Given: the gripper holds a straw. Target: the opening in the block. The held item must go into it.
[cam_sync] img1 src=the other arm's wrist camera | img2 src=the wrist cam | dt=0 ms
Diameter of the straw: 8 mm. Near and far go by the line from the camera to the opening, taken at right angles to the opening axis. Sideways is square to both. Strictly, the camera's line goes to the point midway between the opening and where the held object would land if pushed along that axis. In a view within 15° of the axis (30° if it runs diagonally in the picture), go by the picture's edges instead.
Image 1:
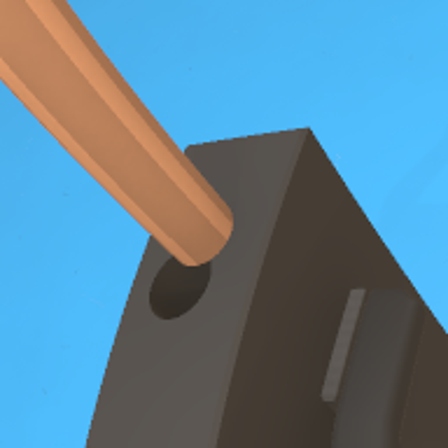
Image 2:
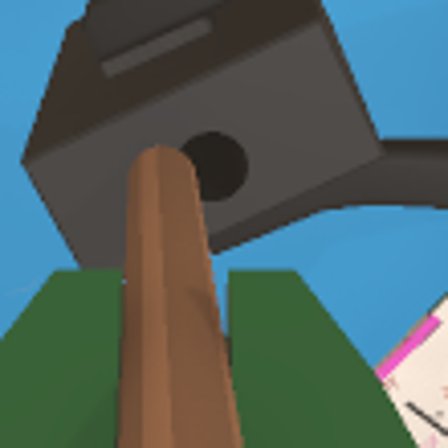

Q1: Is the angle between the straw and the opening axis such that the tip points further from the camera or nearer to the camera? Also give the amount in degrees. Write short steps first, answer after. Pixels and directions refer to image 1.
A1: If it were straight, the straw would be seen about 51° from end-on
It's seen about 44° from end-on
Its tail end leans 51 - 44 = 7° nearer to the camera, so its tip points further from the camera
Final answer: 7° further
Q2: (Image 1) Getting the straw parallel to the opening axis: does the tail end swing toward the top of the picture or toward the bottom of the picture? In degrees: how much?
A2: 1° up
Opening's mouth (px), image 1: [179, 283]
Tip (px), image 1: [202, 232]
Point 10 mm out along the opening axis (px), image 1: [126, 231]
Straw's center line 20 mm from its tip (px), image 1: [104, 125]
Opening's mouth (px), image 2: [211, 167]
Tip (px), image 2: [162, 179]
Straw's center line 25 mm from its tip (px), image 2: [166, 238]
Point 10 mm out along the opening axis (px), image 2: [213, 197]
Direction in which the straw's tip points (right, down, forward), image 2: [-0.03, -0.20, 0.98]
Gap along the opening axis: 0.6 mm
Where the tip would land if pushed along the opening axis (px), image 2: [162, 178]
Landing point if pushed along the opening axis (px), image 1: [204, 235]
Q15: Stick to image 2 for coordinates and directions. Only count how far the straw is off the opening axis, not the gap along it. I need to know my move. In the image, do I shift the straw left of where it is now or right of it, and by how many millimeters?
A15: Right of it, 5.8 mm
